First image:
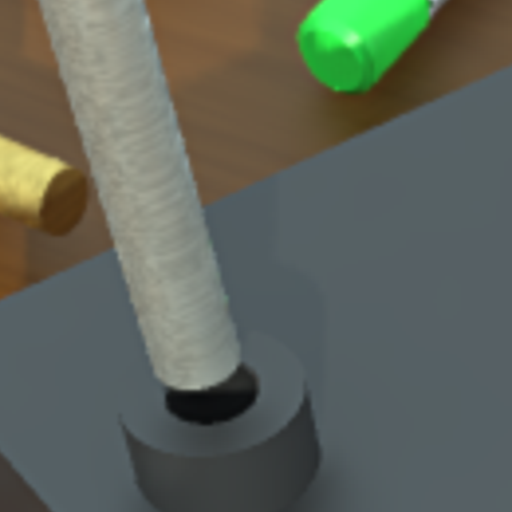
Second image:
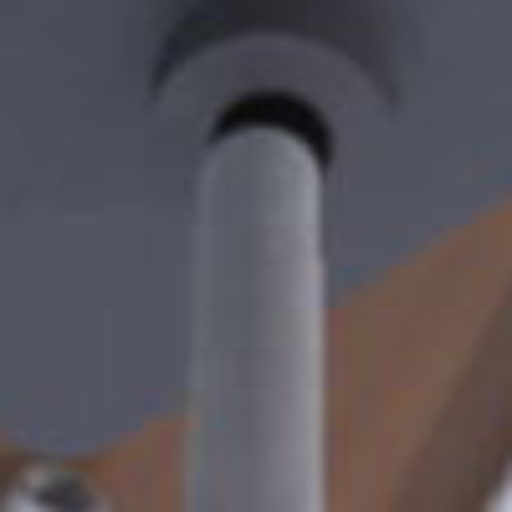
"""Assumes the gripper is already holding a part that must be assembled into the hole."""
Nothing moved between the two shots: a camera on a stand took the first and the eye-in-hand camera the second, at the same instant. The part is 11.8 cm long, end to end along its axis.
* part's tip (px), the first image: (197, 358)
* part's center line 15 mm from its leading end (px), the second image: (256, 314)
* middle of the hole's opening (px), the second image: (270, 148)

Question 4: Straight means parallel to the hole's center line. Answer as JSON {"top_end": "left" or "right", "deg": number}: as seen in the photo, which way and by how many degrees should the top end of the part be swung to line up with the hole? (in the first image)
{"top_end": "right", "deg": 2.3}
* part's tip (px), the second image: (259, 180)
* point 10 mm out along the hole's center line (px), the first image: (188, 293)
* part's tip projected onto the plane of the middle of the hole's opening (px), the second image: (261, 158)
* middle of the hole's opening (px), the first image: (211, 390)
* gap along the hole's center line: 2.9 mm
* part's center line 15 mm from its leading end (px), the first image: (153, 210)
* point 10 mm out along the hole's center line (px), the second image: (264, 227)
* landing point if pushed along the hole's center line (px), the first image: (203, 386)

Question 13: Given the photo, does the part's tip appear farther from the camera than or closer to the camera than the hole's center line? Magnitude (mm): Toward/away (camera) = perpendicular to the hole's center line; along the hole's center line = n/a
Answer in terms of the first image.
0.7 mm farther

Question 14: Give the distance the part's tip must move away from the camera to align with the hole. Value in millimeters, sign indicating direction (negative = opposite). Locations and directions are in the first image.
-0.7

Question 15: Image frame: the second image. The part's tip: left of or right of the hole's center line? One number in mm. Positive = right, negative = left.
-0.5
